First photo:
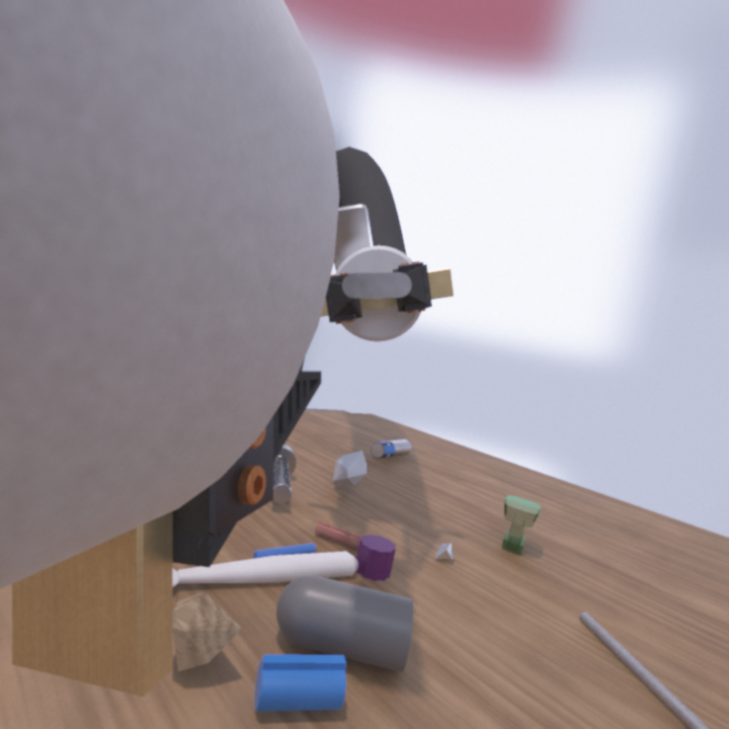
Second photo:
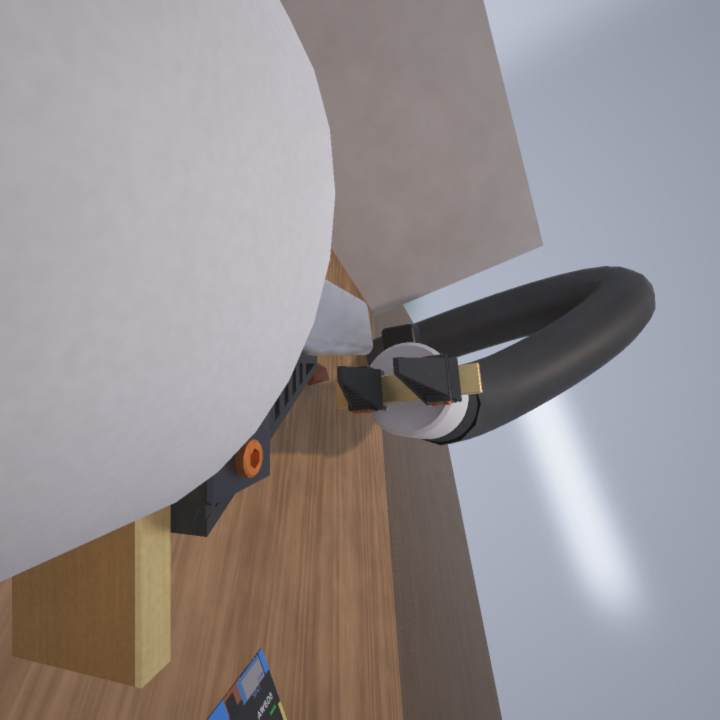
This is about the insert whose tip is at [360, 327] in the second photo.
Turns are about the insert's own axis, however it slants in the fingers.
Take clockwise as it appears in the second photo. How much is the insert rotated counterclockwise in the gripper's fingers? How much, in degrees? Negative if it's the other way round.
8
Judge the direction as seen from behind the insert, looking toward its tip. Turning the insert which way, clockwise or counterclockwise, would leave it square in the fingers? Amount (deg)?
8 degrees clockwise
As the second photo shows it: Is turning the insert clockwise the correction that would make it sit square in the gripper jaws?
Yes
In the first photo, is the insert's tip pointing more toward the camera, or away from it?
Toward
